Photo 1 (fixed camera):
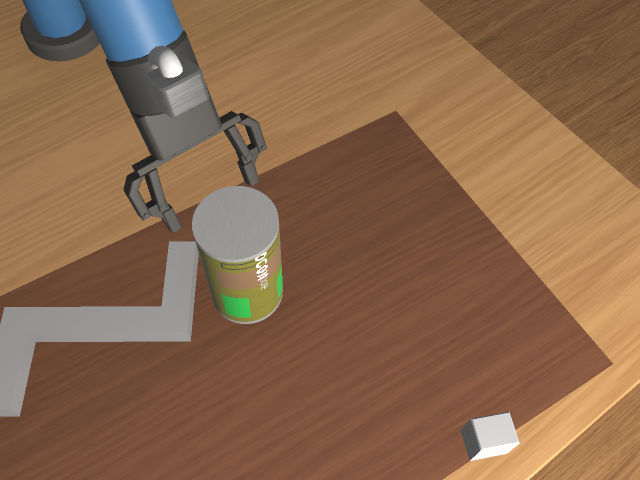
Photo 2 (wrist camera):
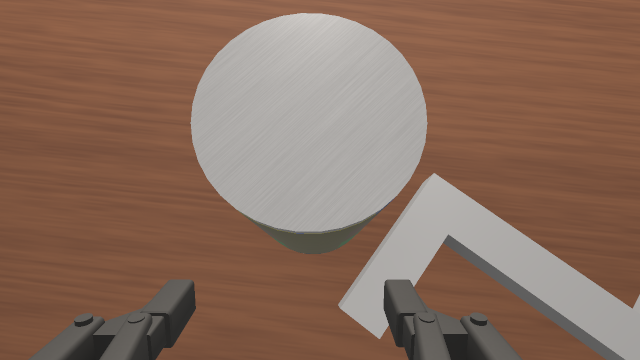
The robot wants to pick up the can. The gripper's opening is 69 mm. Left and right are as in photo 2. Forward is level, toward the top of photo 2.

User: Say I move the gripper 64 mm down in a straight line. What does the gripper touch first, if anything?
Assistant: The Z-shaped solid steel block
